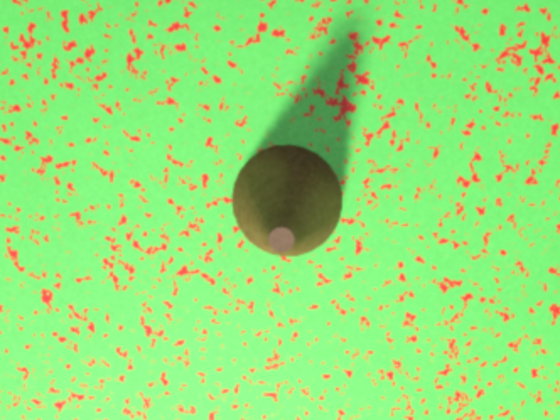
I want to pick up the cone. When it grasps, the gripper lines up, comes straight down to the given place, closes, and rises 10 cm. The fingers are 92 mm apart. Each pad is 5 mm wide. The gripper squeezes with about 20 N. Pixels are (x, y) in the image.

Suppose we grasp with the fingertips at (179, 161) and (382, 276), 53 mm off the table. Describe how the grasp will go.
It's held firmly, and lifts cleanly.
